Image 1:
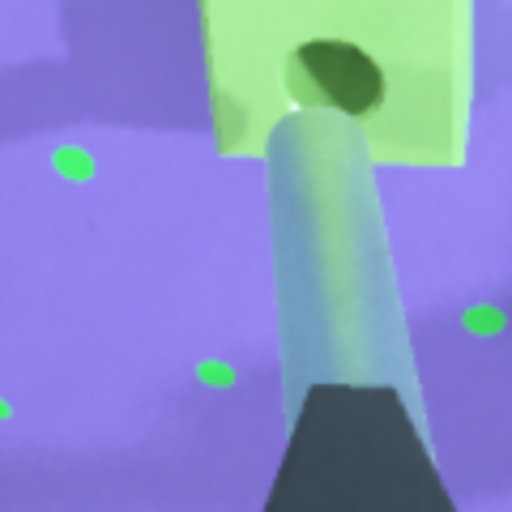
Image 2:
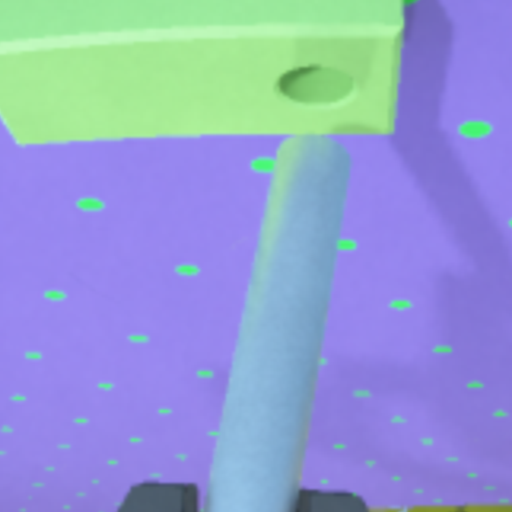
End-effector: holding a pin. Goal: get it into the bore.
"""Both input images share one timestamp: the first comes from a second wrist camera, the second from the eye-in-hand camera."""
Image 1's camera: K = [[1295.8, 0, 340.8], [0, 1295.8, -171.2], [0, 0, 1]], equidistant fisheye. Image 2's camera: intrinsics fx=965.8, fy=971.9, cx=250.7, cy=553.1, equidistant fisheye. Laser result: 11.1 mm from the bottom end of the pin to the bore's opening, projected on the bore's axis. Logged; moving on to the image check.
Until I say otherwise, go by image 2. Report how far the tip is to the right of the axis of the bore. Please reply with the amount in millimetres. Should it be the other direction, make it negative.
0
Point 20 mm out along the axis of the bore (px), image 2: (314, 205)
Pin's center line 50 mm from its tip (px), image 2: (259, 458)
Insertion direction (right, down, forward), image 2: [0.03, -0.99, 0.10]
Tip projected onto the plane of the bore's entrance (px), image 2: (316, 89)
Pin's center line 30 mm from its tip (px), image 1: (339, 314)
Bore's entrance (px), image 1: (330, 83)
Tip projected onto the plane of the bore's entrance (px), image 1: (330, 83)
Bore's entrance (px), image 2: (315, 89)
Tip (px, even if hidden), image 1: (315, 142)
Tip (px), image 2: (315, 151)

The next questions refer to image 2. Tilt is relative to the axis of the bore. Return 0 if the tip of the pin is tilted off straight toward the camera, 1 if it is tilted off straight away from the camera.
1

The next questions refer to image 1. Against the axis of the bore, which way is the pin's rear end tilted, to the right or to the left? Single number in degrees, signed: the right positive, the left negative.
11

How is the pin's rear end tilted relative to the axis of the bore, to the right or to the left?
Right
